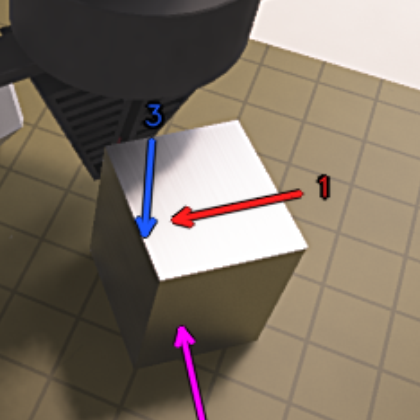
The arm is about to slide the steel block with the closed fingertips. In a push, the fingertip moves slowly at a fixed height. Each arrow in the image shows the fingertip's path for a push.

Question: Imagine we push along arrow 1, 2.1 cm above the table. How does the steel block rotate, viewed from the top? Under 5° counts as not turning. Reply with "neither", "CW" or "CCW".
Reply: CCW
